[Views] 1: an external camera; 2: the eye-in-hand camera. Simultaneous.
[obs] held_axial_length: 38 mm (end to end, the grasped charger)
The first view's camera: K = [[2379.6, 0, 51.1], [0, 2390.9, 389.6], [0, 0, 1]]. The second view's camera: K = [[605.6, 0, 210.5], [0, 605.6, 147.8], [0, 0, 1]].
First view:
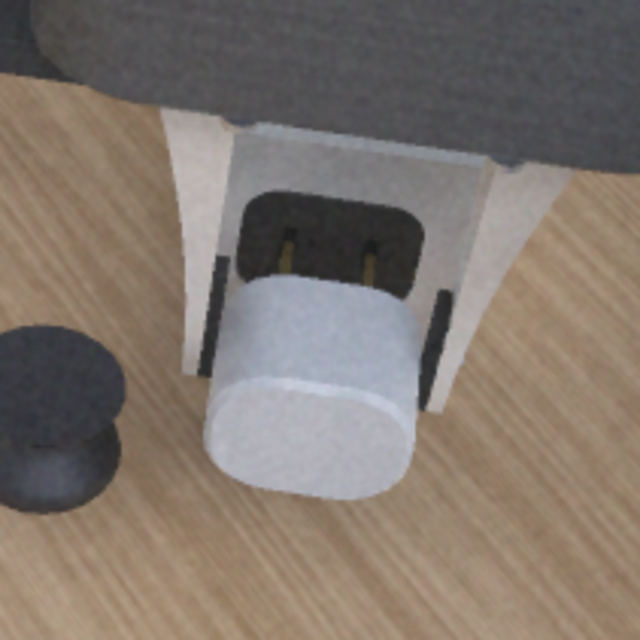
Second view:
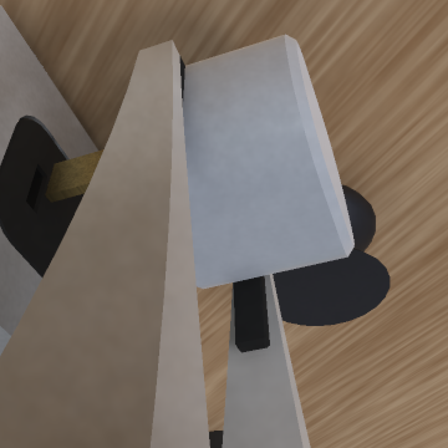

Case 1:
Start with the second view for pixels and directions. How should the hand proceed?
It's lined up and straight, so push it straight in.
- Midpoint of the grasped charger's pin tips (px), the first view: [327, 261]
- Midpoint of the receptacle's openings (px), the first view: [328, 251]
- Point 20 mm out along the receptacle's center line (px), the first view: [319, 344]
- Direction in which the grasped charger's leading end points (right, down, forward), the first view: [0.15, -0.73, 0.66]
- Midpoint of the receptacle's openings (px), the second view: [60, 216]
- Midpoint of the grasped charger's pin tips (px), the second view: [72, 212]
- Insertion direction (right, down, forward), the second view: [-0.94, 0.26, 0.23]
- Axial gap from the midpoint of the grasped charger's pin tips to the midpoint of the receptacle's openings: 2.0 mm
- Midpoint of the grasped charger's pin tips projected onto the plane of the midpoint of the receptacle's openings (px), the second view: [60, 215]
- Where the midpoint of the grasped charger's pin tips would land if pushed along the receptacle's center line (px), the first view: [328, 252]
